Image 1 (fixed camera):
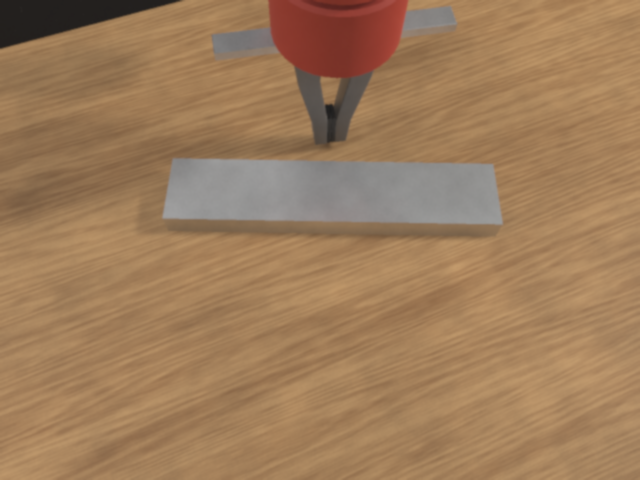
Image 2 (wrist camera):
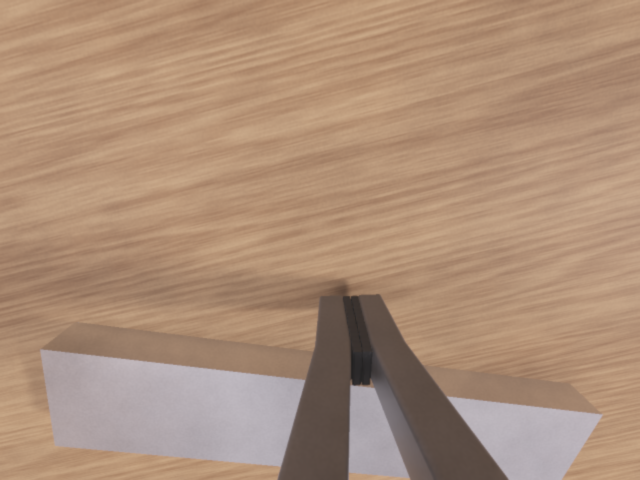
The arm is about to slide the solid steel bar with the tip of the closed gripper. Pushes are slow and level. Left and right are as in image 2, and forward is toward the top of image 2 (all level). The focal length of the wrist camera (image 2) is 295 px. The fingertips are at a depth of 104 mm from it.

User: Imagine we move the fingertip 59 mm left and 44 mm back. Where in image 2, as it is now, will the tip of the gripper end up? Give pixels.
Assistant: (197, 408)

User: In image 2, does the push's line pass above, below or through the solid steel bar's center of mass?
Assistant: Above it

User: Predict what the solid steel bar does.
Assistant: It slides, and turns counterclockwise by about 15° (seen from above).

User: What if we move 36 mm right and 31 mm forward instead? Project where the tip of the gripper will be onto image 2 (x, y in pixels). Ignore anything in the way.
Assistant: (462, 224)

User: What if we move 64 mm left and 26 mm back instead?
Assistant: (179, 371)
